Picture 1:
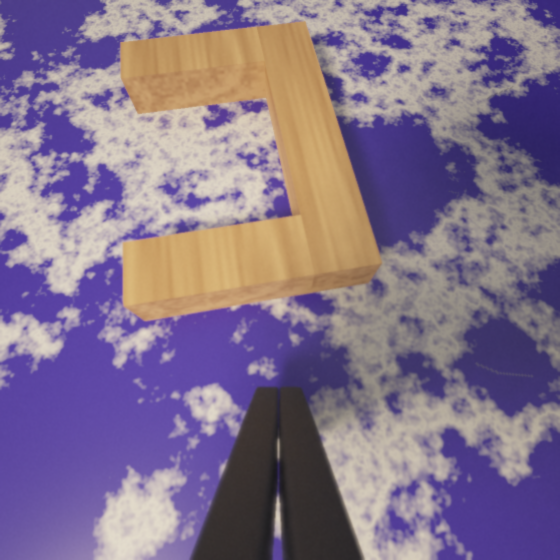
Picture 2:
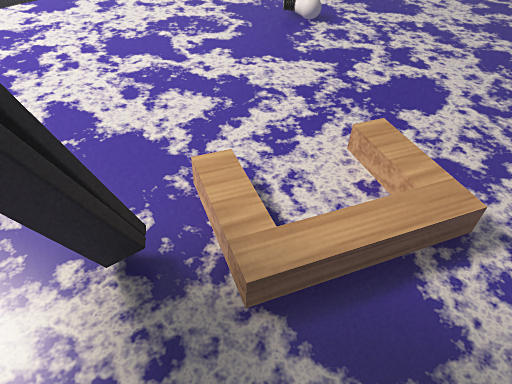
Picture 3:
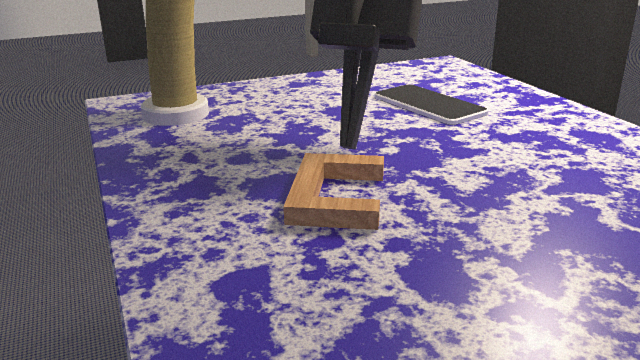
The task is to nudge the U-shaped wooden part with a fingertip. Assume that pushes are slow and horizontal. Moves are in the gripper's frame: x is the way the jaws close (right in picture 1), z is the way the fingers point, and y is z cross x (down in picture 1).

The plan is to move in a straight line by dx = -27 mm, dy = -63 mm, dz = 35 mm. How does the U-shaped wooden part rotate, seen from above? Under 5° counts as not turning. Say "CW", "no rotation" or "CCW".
CW
